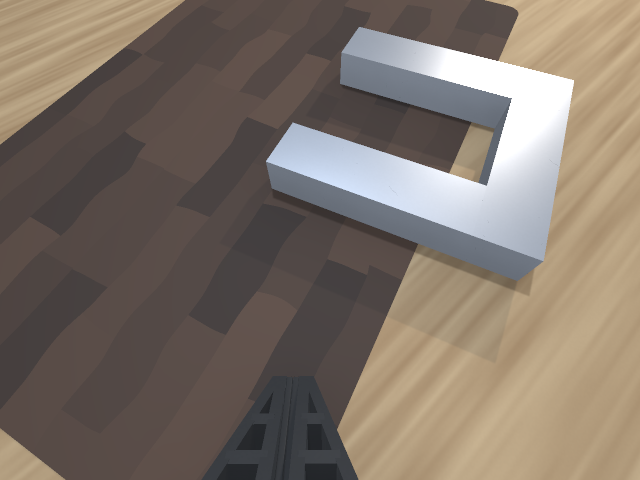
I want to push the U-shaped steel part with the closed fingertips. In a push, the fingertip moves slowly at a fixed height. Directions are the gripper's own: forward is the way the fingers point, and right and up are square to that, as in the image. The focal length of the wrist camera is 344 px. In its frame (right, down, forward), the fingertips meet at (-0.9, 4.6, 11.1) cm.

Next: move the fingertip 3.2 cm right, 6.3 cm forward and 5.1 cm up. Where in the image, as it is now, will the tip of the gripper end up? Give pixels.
(373, 182)

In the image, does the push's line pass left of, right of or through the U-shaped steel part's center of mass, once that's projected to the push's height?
Left of it

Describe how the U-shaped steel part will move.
It slides, and turns clockwise by about 5° (seen from above).

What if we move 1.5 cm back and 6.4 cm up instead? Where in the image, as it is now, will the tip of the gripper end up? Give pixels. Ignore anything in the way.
(275, 206)
